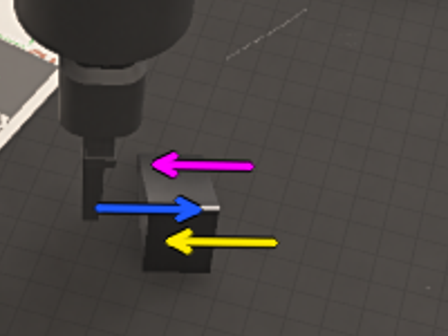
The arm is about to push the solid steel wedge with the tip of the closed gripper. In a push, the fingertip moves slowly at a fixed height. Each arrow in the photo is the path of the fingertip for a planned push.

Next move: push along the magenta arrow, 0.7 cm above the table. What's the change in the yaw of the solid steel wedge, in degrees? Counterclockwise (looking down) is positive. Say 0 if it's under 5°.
34

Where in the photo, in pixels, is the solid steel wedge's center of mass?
(176, 209)
